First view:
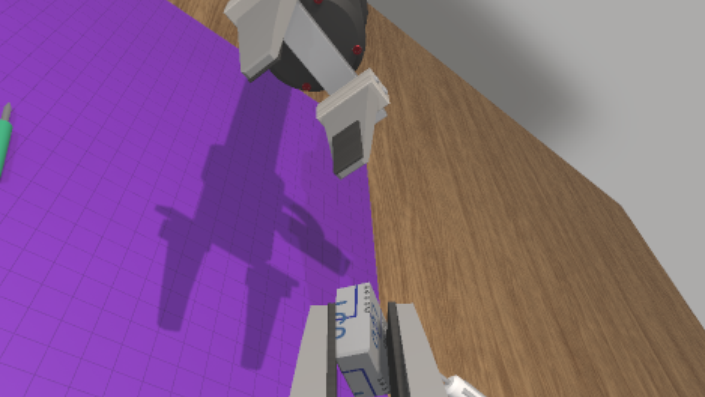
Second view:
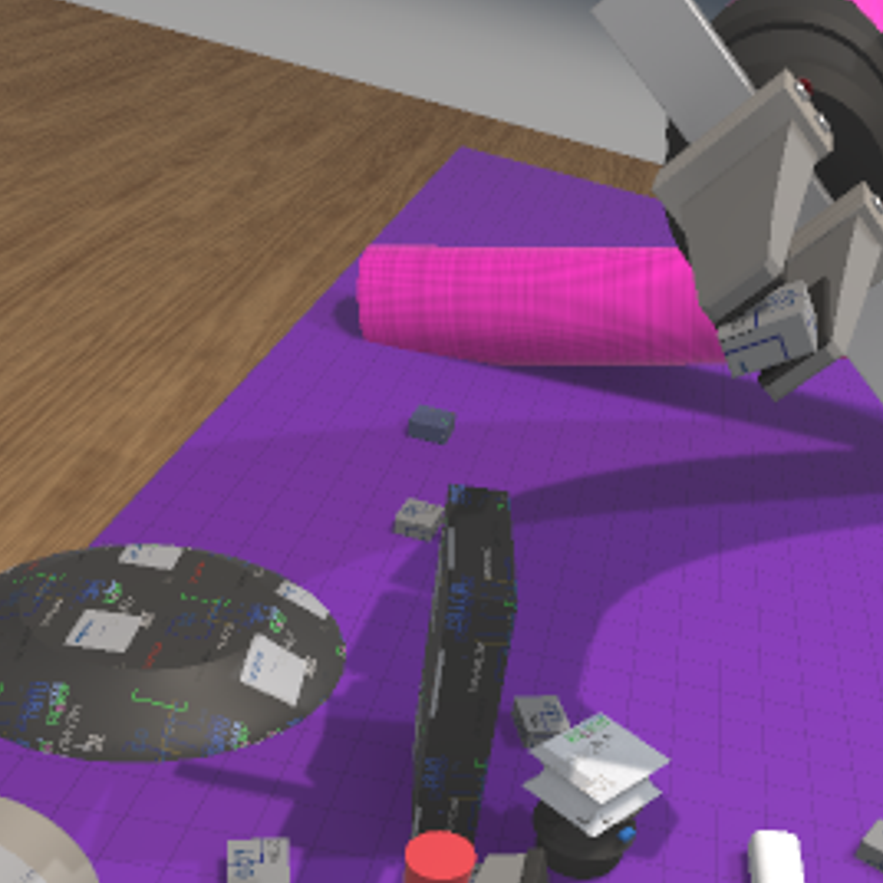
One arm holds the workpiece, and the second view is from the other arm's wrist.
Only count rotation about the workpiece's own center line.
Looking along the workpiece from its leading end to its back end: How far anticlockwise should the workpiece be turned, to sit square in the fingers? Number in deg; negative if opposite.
18
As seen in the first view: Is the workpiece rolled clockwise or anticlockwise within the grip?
Anticlockwise
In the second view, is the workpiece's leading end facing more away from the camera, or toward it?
Toward
